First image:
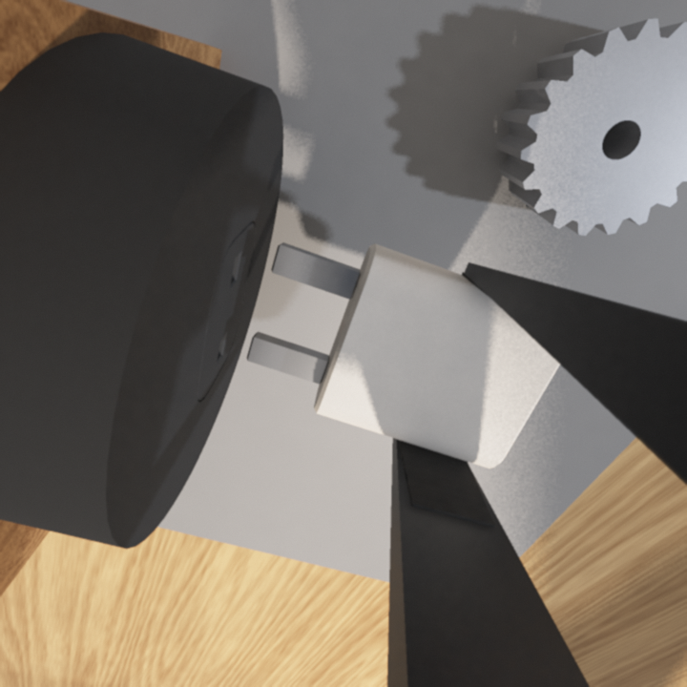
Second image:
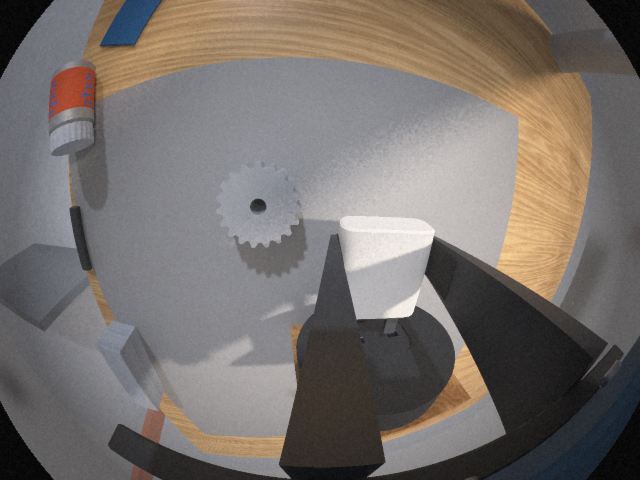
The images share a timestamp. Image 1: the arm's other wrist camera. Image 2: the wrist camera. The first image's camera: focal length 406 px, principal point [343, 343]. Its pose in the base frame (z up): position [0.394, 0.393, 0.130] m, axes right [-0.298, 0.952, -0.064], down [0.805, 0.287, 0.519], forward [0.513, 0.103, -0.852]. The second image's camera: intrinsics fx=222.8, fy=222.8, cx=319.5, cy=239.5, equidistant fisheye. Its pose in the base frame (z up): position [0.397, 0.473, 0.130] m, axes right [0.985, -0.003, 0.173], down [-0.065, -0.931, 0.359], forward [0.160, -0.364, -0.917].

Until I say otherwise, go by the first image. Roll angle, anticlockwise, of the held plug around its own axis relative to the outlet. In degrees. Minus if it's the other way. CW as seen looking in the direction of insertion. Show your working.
Across its leading end, its midline runs from [247, 357] to [279, 242]
Matched to the outlet, that would run from [250, 352] to [277, 245]
So it's rolled about 10° clockwise
Final answer: -10
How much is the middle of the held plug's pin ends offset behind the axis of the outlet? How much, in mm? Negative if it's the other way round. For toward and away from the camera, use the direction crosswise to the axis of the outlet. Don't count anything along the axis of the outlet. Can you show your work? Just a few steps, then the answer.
The first image: leading end at [262, 302], outlet at [228, 312]
The second image: leading end at [368, 332], outlet at [375, 337]
Let g be the gap along the axis, d the offset away from the first image's camera, and s the offset downward in the first image
s ≈ -4.3 mm
In the first image it looks 6.6 mm out along the axis: 0.98 g + 0.18 d = 6.6
In the second image it looks 2.2 mm out along the axis: 0.7 g + 0.71 d - 0.01 s = 2.2
Solving: g = 7.5 mm, d = -4.4 mm
Final answer: -4.4
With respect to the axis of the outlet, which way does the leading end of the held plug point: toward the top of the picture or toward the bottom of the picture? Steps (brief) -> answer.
Leading end at [262, 302]
50 mm back along its center line: [465, 371]
If it were straight, that would be at [465, 364]
The difference has a component of 6.5 px toward the bottom of the picture
At about 4.2 px/mm, that's 6.5 / 4.2 = 1.5 mm
Its tail end leans asin(1.5 / 50) = 2° that way, so its leading end points toward the top of the picture
Final answer: up
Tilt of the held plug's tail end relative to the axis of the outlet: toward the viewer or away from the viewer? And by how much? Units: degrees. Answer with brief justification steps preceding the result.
If it were straight, the held plug would be seen about 84° from end-on
It's seen about 82° from end-on
Its tail end leans 84 - 82 = 2° toward the viewer, so its leading end points away from the viewer
Final answer: toward, 2°
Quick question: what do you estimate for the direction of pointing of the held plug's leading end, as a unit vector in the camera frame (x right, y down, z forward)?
[-0.94, -0.32, -0.08]
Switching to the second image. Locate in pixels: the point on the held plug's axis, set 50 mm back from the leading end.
[384, 253]
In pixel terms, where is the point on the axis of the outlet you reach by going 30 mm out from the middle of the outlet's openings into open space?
[383, 297]
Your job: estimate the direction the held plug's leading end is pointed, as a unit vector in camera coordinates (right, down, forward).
[-0.02, 0.92, 0.39]
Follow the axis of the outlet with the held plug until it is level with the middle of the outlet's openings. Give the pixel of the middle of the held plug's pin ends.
[367, 341]
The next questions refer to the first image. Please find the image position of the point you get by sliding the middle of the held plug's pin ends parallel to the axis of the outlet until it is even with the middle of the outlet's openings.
[230, 292]
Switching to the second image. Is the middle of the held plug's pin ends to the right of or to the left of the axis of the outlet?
left
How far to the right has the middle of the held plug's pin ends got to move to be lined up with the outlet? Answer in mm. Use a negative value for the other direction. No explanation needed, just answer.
+4.5
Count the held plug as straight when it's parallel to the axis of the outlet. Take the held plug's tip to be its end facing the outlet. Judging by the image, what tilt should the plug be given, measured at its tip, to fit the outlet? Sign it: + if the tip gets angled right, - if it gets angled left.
2°
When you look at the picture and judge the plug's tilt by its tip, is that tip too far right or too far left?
The tip is too far left.
